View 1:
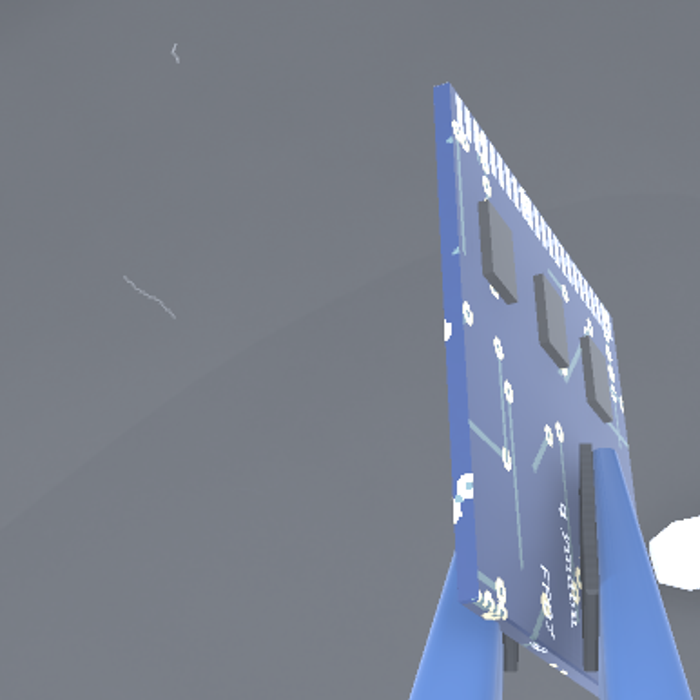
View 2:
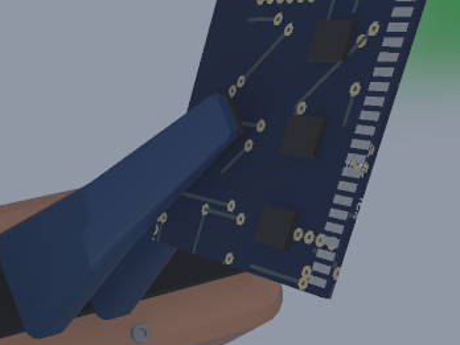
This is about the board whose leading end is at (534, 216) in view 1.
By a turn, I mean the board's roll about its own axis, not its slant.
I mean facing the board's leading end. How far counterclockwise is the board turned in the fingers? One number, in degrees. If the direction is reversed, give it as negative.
-20

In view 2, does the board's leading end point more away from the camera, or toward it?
Toward

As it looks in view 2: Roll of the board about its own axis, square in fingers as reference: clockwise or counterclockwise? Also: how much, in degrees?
20° clockwise
